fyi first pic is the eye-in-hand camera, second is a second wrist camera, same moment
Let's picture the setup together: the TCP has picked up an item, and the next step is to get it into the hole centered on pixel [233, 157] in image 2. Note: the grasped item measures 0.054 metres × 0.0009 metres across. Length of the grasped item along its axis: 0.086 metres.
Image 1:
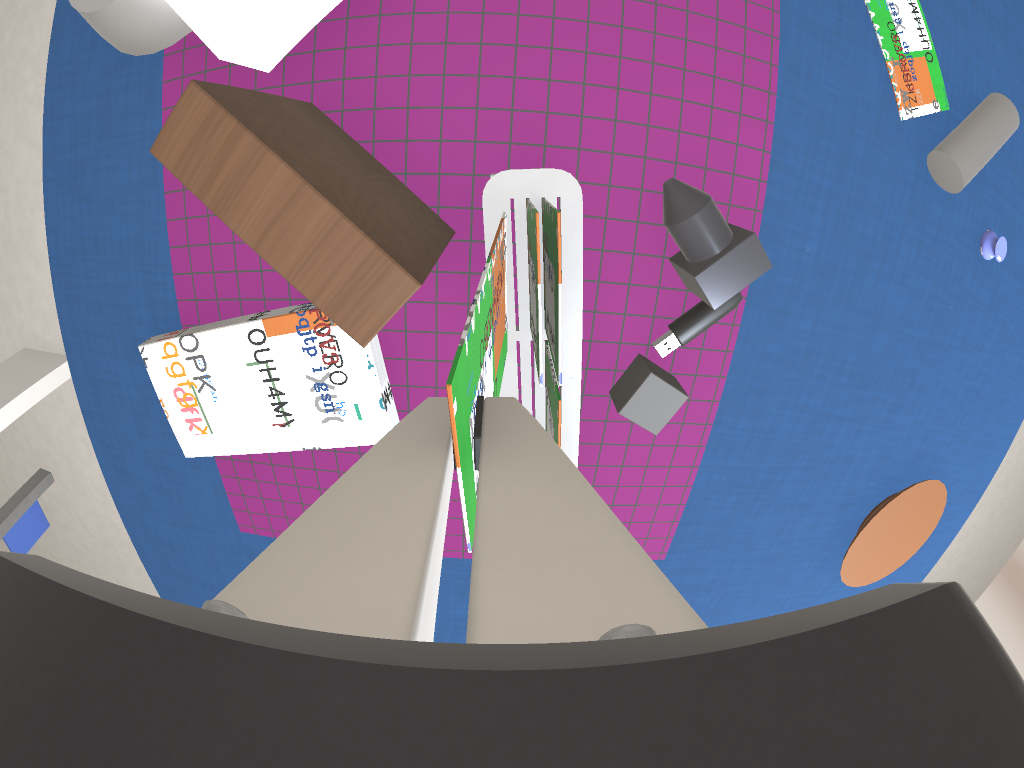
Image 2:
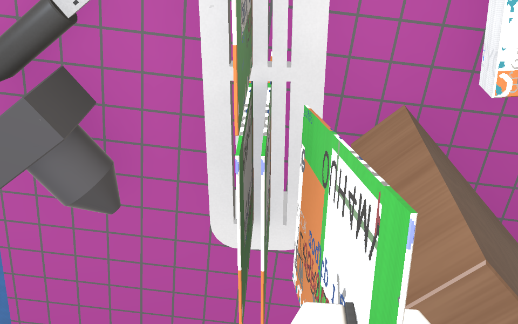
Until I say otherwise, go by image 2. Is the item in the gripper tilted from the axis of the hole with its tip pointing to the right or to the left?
left

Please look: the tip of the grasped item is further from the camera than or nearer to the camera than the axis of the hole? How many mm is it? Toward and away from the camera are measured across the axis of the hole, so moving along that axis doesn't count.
2 mm nearer

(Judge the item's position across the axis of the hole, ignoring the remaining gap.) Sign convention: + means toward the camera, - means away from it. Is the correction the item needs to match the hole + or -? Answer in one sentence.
The correction is -.

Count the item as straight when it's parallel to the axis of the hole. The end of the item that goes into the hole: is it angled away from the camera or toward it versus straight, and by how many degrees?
Away from the camera, 13°

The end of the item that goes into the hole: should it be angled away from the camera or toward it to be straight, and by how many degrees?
Toward the camera, 13°

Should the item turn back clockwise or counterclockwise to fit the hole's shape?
counterclockwise

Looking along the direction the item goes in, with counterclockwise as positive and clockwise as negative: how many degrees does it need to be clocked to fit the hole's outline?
3°
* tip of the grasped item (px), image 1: (505, 285)
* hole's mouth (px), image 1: (559, 265)
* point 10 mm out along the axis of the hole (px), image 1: (563, 270)
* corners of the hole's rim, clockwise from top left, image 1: (556, 199), (560, 199), (562, 326), (558, 327)
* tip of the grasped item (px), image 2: (299, 195)
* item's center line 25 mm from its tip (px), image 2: (314, 227)
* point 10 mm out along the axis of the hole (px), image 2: (231, 171)
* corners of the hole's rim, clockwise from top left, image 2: (229, 83), (234, 83), (237, 221), (233, 221)
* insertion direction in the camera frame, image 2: [0.05, -0.46, 0.88]
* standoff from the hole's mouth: 25 mm
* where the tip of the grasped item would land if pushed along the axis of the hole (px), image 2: (297, 156)
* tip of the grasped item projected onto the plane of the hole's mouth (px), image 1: (505, 269)
